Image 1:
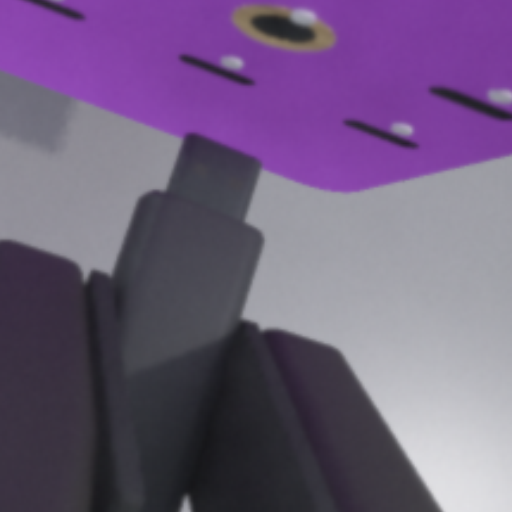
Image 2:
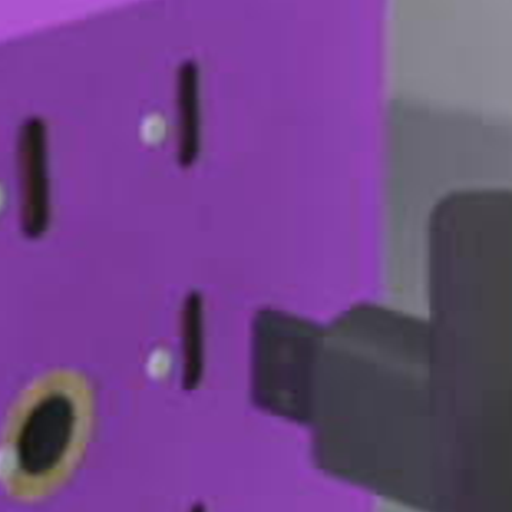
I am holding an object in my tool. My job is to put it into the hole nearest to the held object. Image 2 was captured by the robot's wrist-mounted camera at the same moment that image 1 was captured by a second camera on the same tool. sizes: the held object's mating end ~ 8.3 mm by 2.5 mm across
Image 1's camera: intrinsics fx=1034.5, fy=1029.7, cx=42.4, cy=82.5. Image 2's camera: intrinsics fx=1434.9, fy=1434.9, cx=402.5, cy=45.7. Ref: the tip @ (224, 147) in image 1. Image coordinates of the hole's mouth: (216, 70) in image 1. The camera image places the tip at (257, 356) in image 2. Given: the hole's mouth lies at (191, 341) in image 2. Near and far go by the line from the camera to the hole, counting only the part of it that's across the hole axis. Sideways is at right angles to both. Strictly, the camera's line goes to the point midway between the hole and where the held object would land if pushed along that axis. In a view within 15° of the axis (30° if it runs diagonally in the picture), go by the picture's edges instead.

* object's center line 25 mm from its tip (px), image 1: (142, 396)
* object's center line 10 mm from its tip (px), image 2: (373, 397)
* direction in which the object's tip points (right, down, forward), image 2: [-0.86, -0.19, 0.46]
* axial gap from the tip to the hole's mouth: 8 mm
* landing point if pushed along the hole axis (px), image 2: (170, 328)
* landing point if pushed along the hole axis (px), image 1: (246, 72)

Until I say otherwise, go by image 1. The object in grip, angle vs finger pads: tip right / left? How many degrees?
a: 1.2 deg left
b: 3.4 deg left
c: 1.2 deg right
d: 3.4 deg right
d

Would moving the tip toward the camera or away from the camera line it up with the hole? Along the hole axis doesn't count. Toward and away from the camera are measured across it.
away

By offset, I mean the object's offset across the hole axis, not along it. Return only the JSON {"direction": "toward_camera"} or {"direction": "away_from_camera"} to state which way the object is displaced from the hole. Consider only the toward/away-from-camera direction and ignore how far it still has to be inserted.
{"direction": "toward_camera"}

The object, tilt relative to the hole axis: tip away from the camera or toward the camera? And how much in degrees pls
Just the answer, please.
away, 0.5 deg

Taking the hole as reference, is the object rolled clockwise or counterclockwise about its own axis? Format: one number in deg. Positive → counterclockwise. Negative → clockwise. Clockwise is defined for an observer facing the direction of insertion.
1.0

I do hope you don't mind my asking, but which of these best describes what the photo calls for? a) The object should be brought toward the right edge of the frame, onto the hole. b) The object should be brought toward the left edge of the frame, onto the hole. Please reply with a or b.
b

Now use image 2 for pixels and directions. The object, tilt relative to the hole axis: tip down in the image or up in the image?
up

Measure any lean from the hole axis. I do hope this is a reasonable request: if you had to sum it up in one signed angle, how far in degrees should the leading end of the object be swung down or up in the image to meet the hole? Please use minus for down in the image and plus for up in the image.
-1.7°

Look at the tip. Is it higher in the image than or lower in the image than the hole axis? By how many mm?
0 mm
